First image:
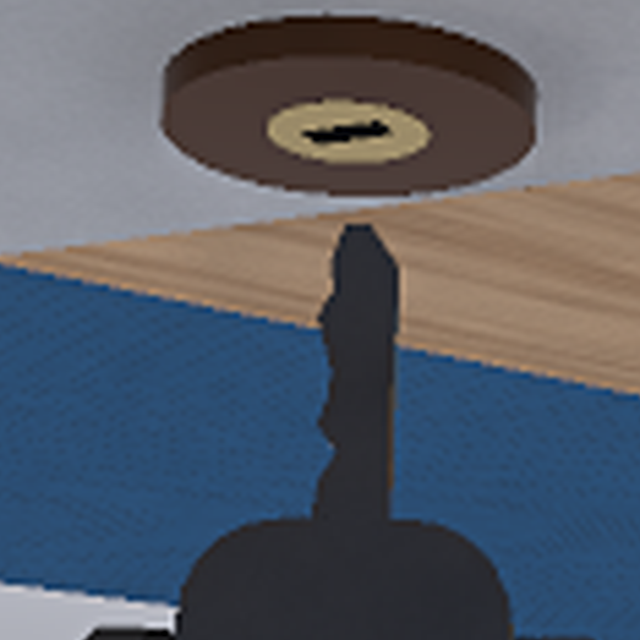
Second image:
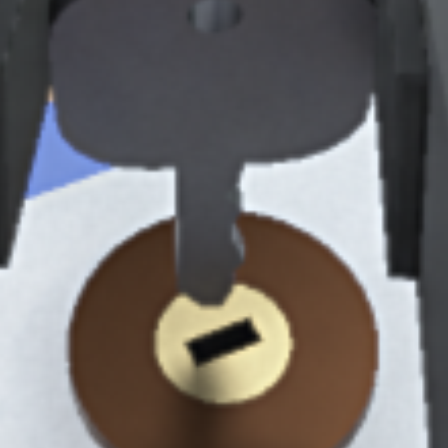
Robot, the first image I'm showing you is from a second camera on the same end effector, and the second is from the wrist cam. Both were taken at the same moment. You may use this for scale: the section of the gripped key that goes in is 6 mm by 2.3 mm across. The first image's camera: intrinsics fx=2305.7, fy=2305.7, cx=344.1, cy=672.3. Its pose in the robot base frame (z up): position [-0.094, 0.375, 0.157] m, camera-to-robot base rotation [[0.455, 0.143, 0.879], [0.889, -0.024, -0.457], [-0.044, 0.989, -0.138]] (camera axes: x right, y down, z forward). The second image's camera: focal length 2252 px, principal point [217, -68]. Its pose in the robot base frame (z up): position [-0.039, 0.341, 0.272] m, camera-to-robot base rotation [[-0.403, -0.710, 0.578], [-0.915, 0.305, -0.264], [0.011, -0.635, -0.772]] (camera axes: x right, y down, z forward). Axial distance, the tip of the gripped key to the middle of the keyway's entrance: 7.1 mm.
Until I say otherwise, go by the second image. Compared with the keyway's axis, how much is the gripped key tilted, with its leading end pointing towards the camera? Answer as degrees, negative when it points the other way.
+1

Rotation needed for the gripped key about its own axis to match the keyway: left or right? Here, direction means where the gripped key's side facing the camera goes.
right

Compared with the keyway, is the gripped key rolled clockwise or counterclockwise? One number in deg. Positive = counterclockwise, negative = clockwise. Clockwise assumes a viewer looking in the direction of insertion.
-20

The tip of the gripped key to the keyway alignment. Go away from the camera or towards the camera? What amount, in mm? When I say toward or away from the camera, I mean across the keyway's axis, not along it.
0.5 mm towards

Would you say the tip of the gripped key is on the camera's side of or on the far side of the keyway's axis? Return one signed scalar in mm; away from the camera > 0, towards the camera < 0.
+0.5
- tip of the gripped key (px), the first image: [359, 227]
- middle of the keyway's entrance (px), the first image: [348, 132]
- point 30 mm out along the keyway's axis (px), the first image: [329, 529]
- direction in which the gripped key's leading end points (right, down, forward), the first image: [0.04, -0.99, 0.13]
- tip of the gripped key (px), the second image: [211, 295]
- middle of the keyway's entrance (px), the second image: [223, 342]
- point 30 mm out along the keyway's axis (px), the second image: [228, 153]
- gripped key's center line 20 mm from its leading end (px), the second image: [212, 165]
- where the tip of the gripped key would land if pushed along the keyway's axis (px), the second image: [210, 336]
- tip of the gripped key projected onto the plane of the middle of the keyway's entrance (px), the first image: [363, 135]

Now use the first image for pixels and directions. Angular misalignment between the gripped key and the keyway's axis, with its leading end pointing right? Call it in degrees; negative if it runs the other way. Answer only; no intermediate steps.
0

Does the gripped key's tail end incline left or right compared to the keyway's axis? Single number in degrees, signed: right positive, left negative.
0
